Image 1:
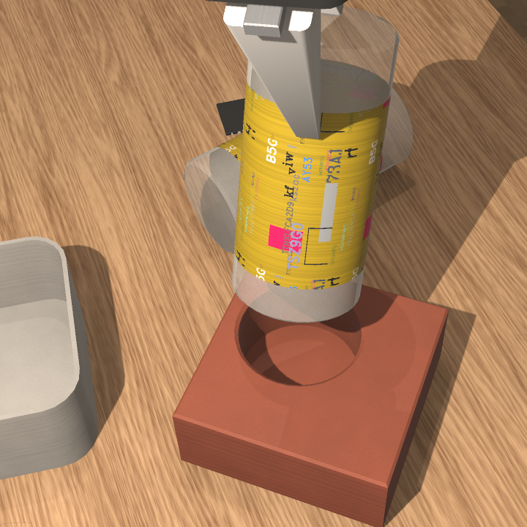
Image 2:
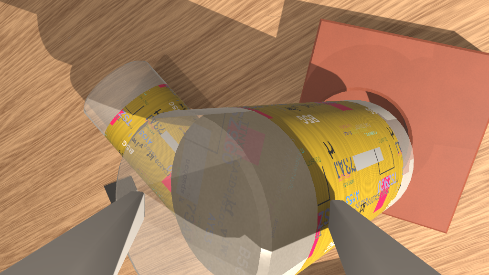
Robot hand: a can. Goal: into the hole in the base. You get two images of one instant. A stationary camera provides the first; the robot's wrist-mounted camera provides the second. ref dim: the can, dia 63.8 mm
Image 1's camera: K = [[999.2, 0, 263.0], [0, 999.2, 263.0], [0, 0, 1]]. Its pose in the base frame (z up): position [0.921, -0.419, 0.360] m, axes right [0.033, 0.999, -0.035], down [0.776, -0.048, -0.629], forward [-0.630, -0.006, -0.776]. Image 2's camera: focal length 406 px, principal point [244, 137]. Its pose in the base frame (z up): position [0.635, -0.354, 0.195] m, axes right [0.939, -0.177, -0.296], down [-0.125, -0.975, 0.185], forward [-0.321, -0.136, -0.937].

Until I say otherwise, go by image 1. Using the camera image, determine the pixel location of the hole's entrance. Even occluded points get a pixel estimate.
[299, 330]
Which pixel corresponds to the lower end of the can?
[295, 287]
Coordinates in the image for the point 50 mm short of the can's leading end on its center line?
[305, 199]
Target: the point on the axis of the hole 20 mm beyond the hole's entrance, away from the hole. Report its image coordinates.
[299, 307]
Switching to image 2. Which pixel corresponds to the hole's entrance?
[354, 141]
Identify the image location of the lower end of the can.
[354, 157]
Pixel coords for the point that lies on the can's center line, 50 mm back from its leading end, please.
[312, 172]
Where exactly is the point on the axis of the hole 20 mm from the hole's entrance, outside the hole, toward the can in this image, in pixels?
[353, 147]
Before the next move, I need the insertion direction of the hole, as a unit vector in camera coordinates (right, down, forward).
[0.30, -0.18, 0.94]
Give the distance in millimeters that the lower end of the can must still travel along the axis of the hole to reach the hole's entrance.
38.3 mm
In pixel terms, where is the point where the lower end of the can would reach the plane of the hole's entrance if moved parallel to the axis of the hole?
[357, 143]
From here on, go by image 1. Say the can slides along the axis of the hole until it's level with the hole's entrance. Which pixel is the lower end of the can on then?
[296, 332]
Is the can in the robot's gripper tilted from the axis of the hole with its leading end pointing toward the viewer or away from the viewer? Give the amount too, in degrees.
toward, 19°
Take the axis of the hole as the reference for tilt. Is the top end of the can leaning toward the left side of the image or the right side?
Right side
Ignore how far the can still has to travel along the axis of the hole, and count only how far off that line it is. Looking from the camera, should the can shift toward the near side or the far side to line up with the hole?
Far side
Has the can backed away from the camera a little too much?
No
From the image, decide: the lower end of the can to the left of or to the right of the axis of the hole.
left
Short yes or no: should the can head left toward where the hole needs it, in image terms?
No
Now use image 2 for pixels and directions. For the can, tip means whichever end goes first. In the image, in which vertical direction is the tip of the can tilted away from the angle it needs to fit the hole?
Down
